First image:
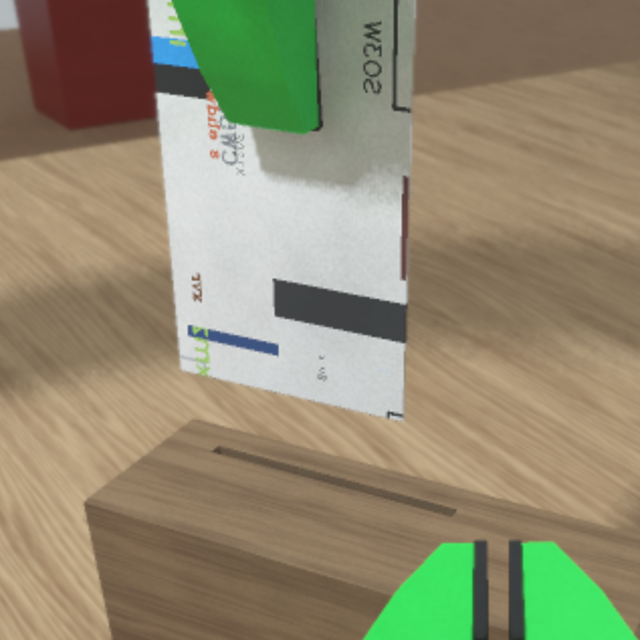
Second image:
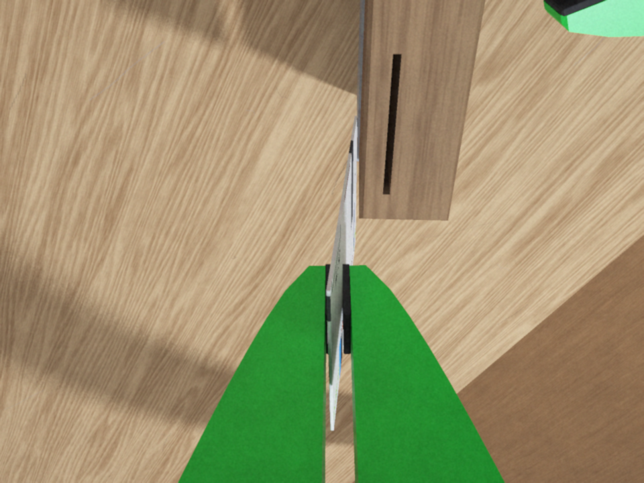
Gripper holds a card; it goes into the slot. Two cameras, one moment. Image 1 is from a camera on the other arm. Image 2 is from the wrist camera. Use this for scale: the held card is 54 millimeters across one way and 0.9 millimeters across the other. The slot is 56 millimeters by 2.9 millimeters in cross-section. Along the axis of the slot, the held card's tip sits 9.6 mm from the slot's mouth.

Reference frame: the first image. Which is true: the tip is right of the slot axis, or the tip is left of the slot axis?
Left

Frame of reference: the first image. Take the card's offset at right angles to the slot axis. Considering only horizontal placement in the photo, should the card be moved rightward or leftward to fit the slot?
It should be moved rightward.

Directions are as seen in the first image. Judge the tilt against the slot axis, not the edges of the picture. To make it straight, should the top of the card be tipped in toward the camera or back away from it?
It should be tipped 3.3 degrees in toward the camera.

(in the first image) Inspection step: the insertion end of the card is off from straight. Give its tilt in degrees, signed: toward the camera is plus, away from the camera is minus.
3.3°

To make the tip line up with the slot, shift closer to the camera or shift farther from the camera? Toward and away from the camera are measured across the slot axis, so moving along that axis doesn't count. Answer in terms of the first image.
Closer

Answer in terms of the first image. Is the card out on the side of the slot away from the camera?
Yes

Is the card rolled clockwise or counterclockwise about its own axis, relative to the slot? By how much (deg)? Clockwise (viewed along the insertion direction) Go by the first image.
Counterclockwise, 1.1°

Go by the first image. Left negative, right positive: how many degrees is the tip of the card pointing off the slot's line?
-2.0°

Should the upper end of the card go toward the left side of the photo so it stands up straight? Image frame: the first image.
Yes
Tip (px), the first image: (288, 394)
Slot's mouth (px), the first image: (330, 479)
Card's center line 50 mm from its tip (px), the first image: (280, 155)
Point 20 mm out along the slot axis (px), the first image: (325, 393)
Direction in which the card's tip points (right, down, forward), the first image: [-0.06, 0.86, 0.50]
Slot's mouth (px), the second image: (391, 130)
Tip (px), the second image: (355, 182)
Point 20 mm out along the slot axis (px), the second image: (394, 158)
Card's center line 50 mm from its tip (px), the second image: (343, 273)
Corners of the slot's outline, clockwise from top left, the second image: (392, 54), (401, 54), (389, 194), (382, 194)
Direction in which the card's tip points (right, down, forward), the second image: [0.12, -0.62, 0.77]
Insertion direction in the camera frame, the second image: [0.05, -0.63, 0.78]
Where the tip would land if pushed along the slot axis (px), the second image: (355, 169)
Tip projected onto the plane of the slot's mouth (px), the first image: (291, 433)
